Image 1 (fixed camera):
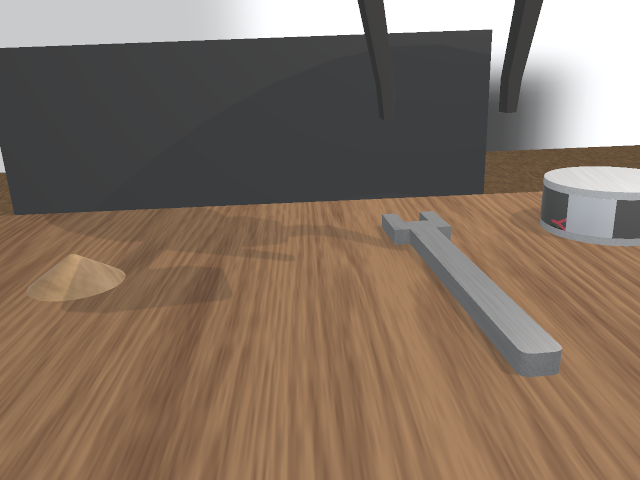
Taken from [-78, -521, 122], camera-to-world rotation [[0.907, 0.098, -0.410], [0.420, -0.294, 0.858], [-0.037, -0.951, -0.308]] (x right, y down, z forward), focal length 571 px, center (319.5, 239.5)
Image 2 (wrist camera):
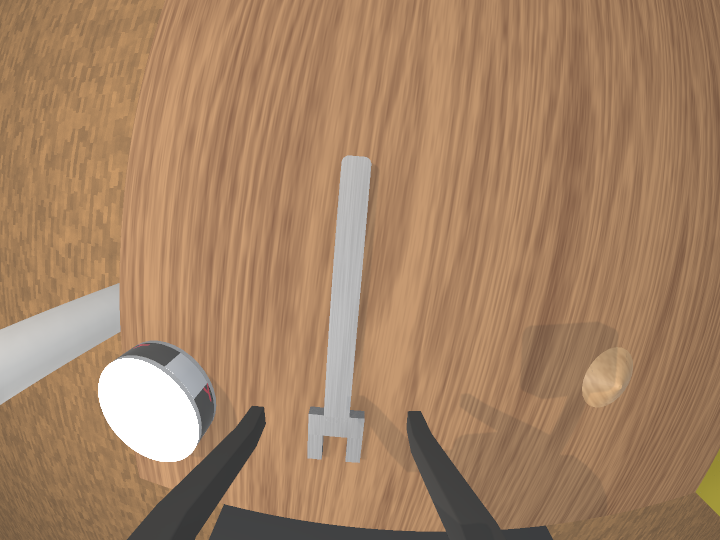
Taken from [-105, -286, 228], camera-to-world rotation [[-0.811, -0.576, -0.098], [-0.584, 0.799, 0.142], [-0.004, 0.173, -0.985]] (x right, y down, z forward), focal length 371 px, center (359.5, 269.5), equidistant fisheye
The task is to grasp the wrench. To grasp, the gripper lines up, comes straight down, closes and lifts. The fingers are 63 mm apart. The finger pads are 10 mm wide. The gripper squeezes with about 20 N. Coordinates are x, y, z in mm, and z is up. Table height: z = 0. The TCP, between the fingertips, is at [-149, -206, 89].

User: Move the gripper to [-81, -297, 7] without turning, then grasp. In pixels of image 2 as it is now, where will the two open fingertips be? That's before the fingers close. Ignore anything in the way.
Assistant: [286, 168] and [391, 168]

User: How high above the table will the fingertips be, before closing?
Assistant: 7 mm

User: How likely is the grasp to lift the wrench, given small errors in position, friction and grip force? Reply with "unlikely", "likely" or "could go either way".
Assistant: could go either way

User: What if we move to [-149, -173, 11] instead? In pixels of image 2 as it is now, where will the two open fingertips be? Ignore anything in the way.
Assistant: [268, 386] and [363, 390]

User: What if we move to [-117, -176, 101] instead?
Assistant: [171, 429] and [306, 445]

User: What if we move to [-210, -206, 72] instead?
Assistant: [374, 457] and [490, 452]

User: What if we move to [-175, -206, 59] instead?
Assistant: [319, 412] and [438, 412]
